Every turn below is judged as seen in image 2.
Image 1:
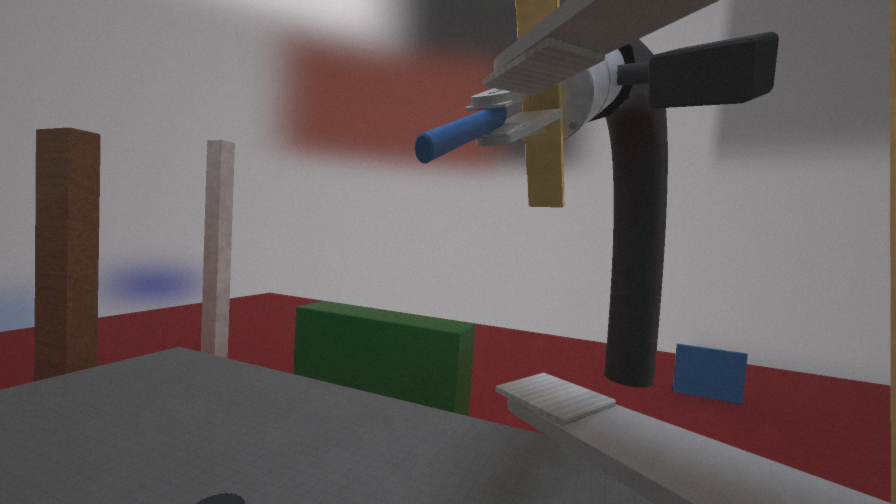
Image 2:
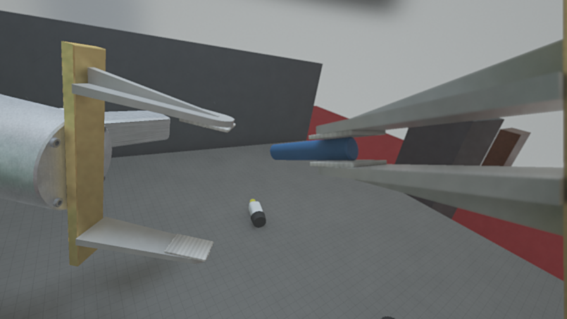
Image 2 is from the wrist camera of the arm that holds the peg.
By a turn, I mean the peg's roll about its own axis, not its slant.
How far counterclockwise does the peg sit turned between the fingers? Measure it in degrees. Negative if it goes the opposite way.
15.5

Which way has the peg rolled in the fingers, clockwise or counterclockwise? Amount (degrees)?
Counterclockwise, 15.5°
